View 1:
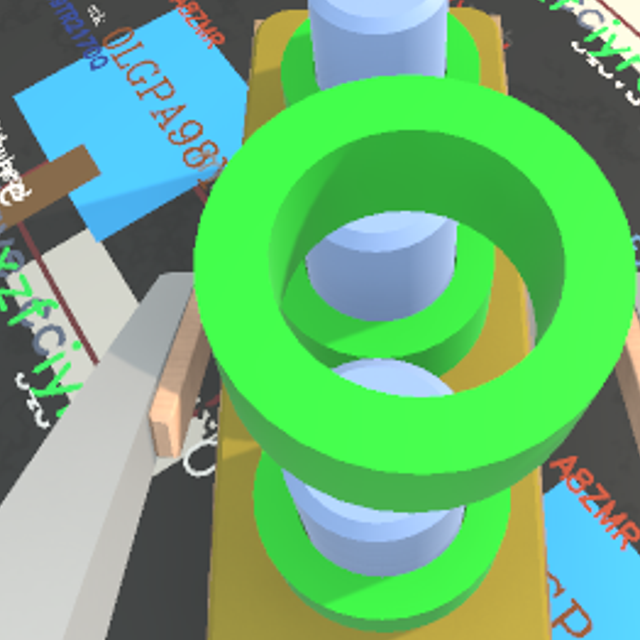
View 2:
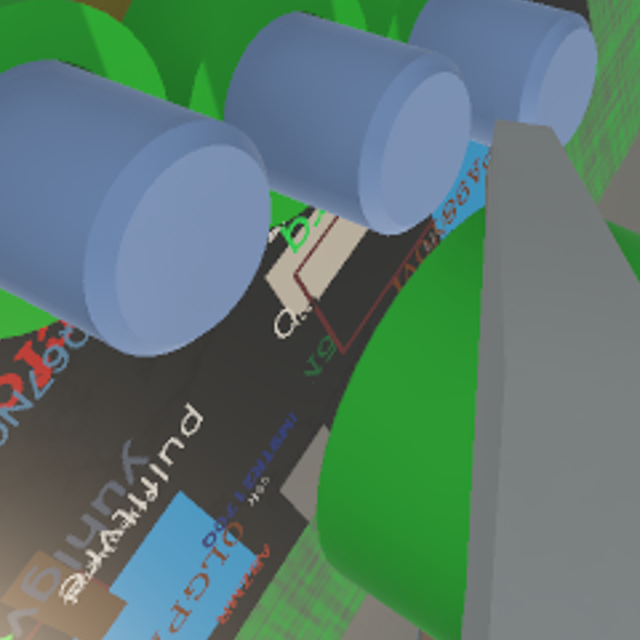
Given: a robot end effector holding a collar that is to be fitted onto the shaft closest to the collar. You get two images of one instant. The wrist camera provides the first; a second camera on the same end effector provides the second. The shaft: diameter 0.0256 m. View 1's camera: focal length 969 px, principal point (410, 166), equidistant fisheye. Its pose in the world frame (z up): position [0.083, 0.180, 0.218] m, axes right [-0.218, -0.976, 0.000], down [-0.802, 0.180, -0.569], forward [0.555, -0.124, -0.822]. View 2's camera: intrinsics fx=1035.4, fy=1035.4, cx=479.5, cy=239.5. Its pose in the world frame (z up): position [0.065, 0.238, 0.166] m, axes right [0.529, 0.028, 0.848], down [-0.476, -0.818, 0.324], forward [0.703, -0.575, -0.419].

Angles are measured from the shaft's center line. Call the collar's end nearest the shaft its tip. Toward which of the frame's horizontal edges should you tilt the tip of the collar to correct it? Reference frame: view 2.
Toward the bottom edge

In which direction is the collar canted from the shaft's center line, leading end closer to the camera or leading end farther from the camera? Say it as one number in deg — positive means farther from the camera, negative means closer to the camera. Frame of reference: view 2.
0

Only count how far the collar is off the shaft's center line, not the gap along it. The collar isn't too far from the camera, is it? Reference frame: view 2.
Yes, it is.

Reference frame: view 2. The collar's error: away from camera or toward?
Away from the camera.
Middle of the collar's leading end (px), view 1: (408, 323)
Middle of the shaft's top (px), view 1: (376, 442)
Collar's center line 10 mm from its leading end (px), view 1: (414, 281)
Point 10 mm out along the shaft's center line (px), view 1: (373, 416)
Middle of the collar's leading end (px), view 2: (457, 384)
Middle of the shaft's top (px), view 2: (199, 246)
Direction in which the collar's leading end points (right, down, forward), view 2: [-0.82, -0.38, 0.43]
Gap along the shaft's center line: 30.4 mm
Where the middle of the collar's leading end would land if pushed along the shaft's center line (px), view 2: (216, 274)
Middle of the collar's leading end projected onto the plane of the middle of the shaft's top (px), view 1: (408, 423)

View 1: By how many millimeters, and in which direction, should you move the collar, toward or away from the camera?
2.4 mm toward the camera

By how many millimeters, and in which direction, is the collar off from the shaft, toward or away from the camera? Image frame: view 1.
2.4 mm away from the camera
